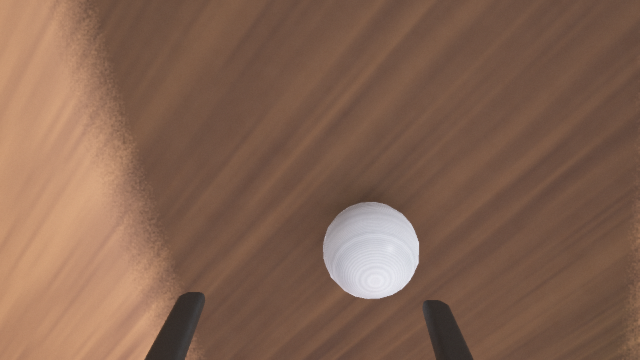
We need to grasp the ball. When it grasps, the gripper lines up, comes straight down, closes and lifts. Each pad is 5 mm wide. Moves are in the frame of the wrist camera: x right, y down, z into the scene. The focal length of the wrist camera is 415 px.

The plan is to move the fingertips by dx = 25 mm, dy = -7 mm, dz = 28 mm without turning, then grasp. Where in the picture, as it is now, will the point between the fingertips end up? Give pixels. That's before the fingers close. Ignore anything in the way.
(391, 256)

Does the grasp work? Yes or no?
Yes
